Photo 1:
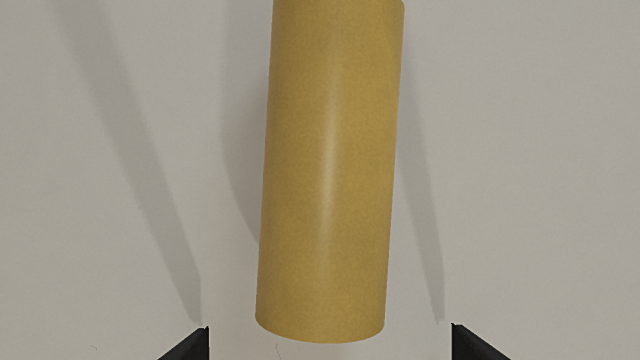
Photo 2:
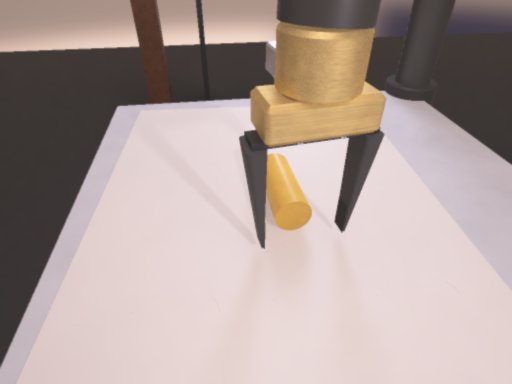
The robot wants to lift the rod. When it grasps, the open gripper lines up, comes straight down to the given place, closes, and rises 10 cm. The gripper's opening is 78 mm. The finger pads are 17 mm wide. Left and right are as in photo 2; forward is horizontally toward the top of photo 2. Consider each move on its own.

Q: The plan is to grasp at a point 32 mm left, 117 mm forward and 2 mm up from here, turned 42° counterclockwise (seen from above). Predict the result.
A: A finger catches its edge, and pushes it aside.

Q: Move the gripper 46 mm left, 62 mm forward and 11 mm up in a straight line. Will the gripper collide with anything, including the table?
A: Yes.

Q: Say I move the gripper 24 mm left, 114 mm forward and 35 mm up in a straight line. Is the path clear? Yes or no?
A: Yes

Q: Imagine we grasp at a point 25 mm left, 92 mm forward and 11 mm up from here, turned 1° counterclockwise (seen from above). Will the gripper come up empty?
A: No.

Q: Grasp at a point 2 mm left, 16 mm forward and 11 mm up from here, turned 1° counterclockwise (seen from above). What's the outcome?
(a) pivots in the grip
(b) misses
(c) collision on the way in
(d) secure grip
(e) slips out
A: d

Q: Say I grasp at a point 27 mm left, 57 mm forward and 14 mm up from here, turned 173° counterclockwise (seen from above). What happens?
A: It's held firmly, and lifts cleanly.

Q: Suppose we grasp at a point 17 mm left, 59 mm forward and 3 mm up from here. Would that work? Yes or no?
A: Yes

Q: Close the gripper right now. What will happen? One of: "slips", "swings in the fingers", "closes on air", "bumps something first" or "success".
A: closes on air

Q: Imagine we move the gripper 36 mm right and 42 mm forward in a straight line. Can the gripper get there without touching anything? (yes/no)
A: no

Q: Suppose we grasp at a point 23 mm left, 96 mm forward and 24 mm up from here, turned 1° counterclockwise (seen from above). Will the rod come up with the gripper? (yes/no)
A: no

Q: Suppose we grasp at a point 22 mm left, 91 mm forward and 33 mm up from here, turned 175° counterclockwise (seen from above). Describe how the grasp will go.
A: The fingers miss it, and close on air.

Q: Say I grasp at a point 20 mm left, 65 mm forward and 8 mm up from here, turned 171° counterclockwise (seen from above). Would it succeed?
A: Yes.

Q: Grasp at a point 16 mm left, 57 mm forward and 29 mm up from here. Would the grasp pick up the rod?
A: No

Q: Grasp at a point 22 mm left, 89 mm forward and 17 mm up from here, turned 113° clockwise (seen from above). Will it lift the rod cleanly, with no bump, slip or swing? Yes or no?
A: No

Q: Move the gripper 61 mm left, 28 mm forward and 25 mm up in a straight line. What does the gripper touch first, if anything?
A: The rod

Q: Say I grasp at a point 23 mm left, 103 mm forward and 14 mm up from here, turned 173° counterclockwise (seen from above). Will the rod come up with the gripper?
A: Yes.
